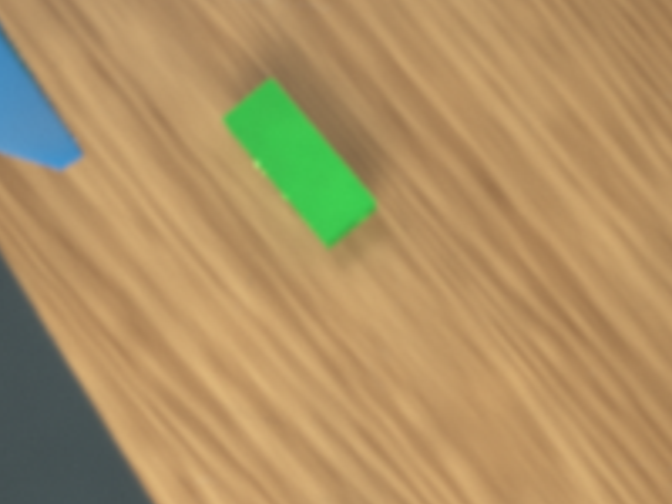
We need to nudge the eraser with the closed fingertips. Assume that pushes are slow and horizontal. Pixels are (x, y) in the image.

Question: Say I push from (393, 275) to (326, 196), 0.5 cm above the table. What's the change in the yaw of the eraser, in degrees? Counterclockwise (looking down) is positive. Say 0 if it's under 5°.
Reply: 0
